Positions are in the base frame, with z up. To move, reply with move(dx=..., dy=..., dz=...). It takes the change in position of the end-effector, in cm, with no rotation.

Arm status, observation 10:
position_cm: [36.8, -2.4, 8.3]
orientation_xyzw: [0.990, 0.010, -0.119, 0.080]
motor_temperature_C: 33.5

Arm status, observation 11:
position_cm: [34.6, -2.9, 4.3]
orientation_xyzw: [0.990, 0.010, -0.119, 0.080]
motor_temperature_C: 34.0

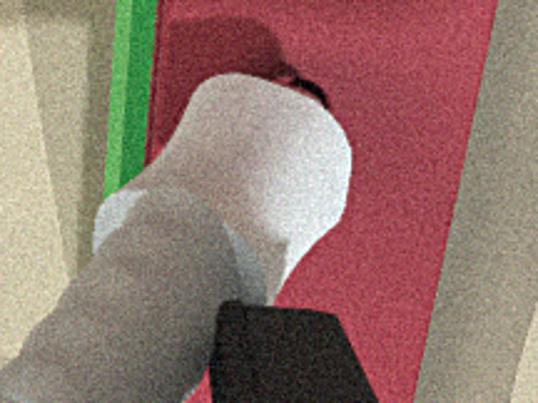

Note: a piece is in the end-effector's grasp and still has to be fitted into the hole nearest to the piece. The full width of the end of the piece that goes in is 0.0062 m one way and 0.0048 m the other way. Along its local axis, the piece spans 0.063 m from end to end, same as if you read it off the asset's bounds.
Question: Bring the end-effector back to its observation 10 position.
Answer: move(dx=2.2, dy=0.5, dz=4.0)
